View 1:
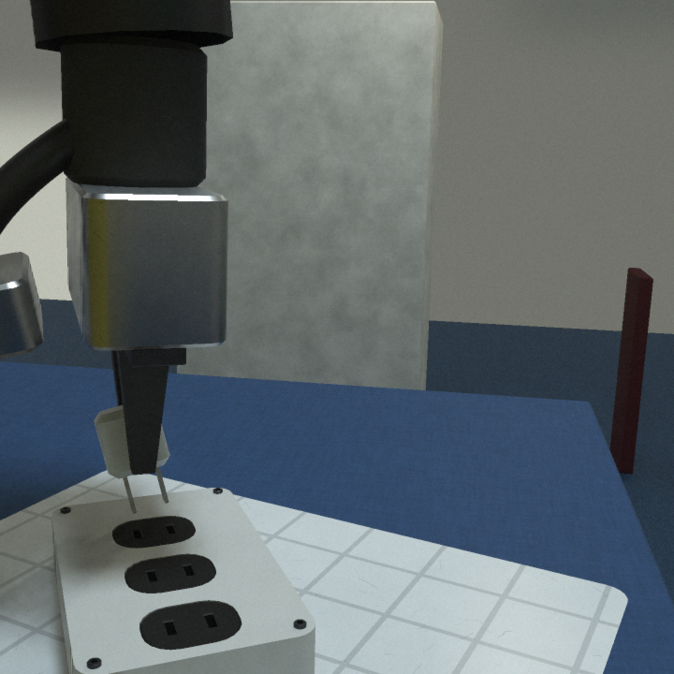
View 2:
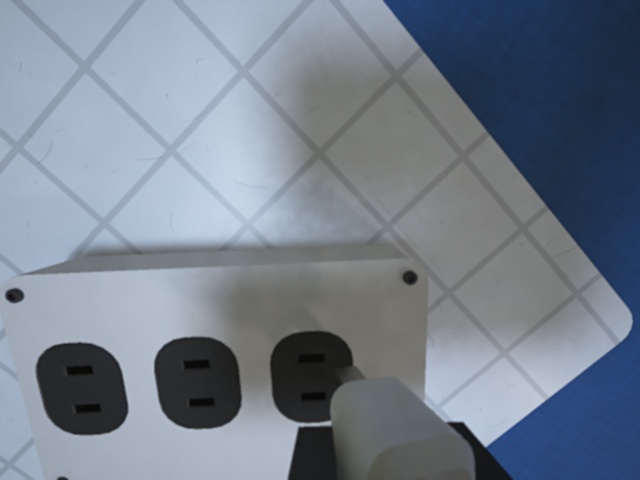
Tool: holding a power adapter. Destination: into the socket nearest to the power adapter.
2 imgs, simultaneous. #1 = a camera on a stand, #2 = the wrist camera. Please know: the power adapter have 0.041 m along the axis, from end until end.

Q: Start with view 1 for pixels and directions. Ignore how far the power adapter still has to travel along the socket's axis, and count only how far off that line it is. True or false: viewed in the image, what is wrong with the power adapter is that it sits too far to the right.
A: False

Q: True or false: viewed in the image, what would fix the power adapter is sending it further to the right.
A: True

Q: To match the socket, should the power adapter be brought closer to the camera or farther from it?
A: Closer

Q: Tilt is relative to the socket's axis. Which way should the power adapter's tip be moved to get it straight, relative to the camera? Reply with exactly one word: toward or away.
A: away

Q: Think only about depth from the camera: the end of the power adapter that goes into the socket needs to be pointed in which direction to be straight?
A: Away from the camera

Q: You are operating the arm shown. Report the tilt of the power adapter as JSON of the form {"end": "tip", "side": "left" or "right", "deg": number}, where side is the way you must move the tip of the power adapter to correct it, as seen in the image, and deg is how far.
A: {"end": "tip", "side": "left", "deg": 13}

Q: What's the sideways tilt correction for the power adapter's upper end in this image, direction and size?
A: Right, 13°

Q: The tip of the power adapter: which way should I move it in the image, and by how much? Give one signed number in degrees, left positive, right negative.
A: 13°
